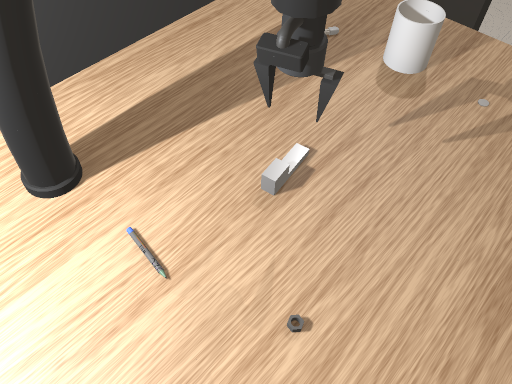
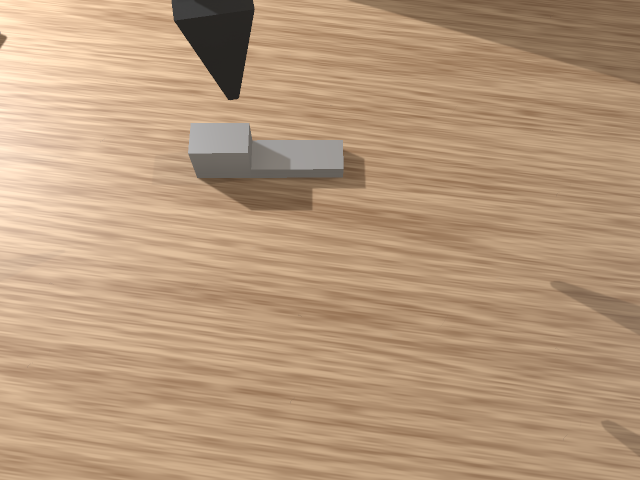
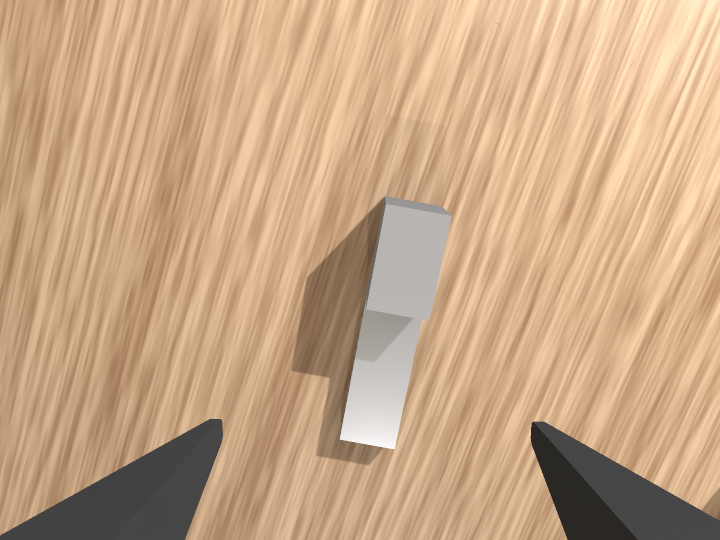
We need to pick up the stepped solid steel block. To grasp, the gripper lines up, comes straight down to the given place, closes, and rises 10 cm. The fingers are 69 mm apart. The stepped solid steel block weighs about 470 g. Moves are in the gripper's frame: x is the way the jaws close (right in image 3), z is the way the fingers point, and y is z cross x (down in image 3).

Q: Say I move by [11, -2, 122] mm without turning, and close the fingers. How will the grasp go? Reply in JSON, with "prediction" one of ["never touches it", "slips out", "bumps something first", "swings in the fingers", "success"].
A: {"prediction": "success"}

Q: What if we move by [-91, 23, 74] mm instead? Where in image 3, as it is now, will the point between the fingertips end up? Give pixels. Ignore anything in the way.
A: [118, 392]
